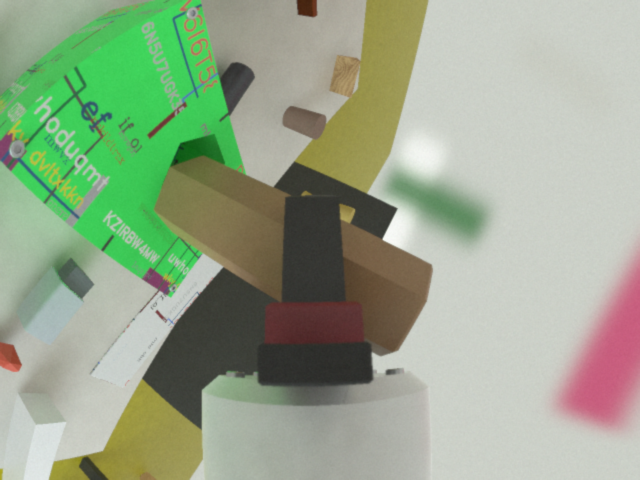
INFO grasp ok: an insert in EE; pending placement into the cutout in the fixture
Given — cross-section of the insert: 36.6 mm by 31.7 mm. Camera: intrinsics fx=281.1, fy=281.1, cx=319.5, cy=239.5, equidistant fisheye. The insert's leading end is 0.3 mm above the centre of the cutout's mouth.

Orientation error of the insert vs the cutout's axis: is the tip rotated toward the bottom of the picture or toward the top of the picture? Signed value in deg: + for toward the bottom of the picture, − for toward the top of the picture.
0

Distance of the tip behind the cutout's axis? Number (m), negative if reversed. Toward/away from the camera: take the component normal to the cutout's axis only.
-0.0008

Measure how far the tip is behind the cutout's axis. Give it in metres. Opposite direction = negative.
-0.0008

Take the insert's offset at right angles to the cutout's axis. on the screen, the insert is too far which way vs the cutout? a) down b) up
a

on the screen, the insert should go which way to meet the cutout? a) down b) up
b
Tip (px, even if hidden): (184, 193)
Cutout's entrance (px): (195, 174)
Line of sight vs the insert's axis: 48 deg
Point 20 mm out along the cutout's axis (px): (228, 190)
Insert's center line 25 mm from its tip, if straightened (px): (225, 216)
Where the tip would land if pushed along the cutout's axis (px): (184, 193)
